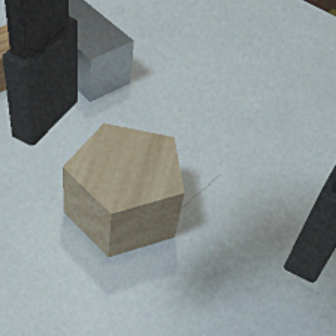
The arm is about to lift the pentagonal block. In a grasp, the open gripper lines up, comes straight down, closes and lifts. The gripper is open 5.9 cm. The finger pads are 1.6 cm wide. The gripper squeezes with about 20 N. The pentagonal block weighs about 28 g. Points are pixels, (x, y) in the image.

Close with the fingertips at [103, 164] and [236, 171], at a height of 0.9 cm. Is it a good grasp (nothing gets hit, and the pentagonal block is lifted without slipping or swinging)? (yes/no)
no
